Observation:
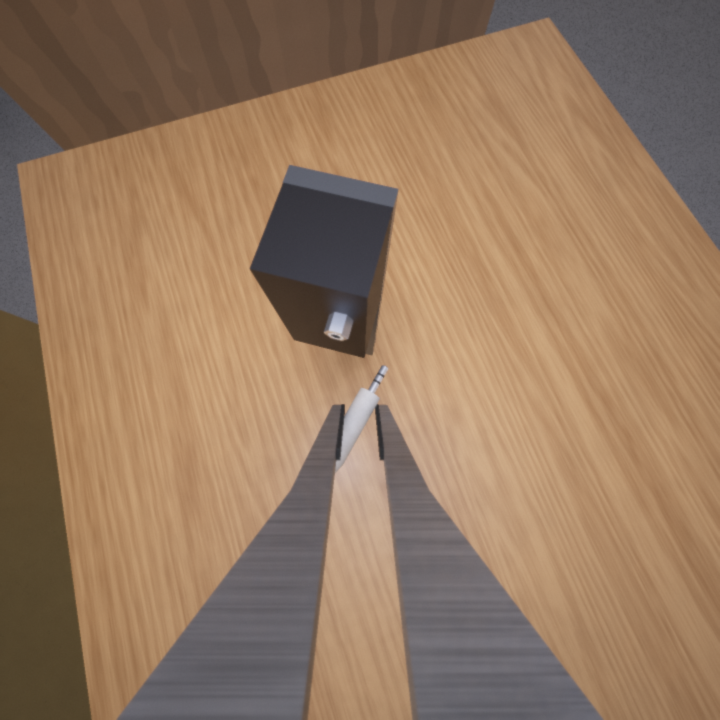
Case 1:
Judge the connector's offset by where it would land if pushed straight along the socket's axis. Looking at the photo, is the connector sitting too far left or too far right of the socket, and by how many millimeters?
Too far right, 23.5 mm

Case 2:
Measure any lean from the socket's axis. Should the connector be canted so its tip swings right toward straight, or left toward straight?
Left

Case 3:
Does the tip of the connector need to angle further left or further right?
Further left

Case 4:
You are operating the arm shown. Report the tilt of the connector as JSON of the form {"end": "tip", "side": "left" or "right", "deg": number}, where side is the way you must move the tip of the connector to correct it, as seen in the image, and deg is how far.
{"end": "tip", "side": "left", "deg": 15}

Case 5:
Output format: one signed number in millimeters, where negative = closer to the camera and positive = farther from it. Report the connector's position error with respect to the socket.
16.6
